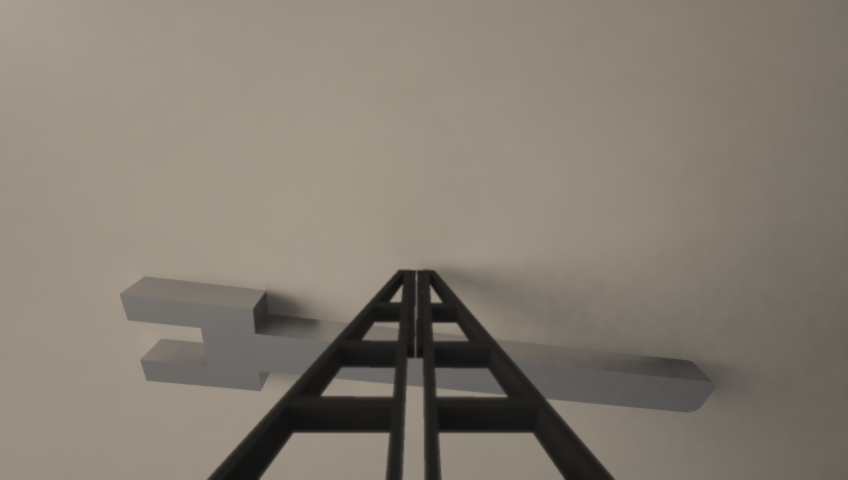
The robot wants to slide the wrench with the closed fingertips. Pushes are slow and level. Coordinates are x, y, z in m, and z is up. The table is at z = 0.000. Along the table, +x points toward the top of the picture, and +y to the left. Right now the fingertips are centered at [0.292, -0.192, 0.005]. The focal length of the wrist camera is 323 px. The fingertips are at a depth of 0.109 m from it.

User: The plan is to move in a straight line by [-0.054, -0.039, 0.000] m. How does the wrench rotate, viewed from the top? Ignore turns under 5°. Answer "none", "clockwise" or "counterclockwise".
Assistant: clockwise
